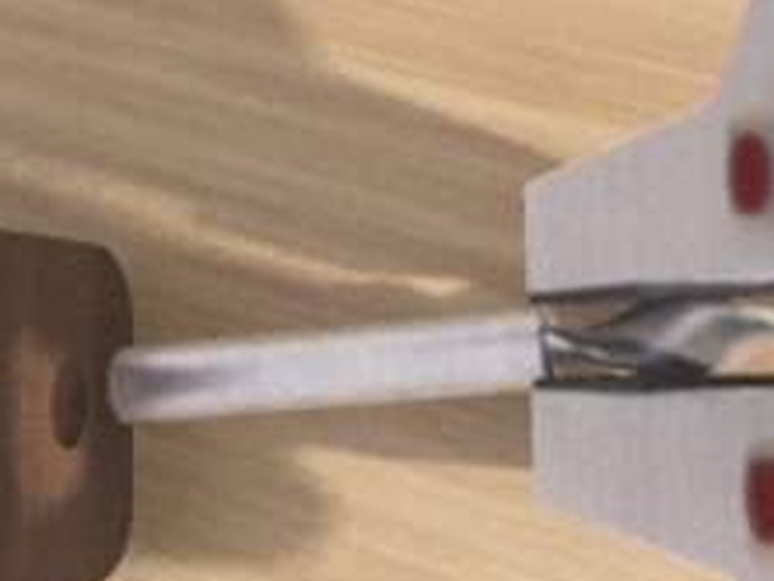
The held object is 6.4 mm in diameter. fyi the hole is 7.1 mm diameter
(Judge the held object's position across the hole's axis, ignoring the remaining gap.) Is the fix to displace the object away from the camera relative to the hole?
No
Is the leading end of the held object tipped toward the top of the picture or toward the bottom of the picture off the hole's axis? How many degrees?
down, 2°
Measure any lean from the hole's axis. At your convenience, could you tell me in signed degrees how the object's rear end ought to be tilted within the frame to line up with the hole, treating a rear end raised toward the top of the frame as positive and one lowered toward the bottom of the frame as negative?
-2°
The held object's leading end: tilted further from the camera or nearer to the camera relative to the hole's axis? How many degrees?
further, 2°
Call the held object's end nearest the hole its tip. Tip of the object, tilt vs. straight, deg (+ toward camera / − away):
-2°
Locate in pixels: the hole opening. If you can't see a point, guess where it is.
(72, 404)
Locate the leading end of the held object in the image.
(120, 386)
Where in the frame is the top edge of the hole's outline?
(72, 360)
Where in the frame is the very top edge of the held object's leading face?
(119, 356)
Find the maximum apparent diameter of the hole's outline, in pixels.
87 px
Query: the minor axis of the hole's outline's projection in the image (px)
39 px
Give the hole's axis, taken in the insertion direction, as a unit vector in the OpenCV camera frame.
[-0.97, 0.08, 0.23]
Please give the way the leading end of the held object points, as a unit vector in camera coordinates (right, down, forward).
[-0.96, 0.13, 0.26]
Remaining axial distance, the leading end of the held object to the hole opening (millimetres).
2.6 mm
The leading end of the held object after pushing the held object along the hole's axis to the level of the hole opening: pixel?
(91, 387)
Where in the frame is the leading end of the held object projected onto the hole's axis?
(102, 403)
